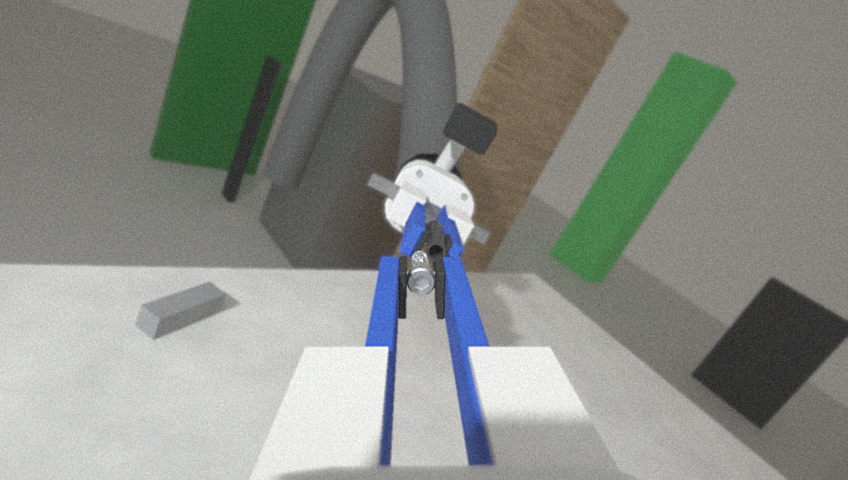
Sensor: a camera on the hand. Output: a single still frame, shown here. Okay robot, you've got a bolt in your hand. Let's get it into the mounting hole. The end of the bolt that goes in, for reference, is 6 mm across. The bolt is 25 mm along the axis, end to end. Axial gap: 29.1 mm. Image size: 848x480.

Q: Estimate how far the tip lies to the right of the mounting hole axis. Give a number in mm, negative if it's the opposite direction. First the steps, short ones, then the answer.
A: Tip at (419, 258), mounting hole at (435, 251)
Gap along the axis ≈ 29.1 mm
Pushed straight in, it lands at (420, 240)
Its miss has a component of 15.5 px to the left
Scale that way ≈ 2.35 px/mm
Offset = 15.5 / 2.35 = 6.6 mm
Answer: -6.6
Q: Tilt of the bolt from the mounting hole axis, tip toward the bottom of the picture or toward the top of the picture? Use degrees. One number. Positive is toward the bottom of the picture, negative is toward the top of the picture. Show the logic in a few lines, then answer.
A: Tip at (419, 258)
20 mm back along its center line: (420, 277)
If it were straight, that would be at (419, 275)
The difference has a component of 2.3 px toward the bottom of the picture
At about 2.92 px/mm, that's 2.3 / 2.92 = 0.8 mm
Its back end leans asin(0.8 / 20) = 2° that way, so its tip points toward the top of the picture
Answer: -2
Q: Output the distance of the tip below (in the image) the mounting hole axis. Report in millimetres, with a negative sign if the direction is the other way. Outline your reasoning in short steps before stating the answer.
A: Tip at (419, 258), mounting hole at (435, 251)
Gap along the axis ≈ 29.1 mm
Pushed straight in, it lands at (420, 240)
Its miss has a component of 11.6 px toward the top of the picture
Scale that way ≈ 2.28 px/mm
Offset = 11.6 / 2.28 = 5.1 mm
Answer: -5.1
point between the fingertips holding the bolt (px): (420, 277)
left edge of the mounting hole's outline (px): (428, 251)
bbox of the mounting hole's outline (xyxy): [428, 244, 443, 258]
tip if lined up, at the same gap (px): (437, 271)
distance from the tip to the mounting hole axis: 8.3 mm
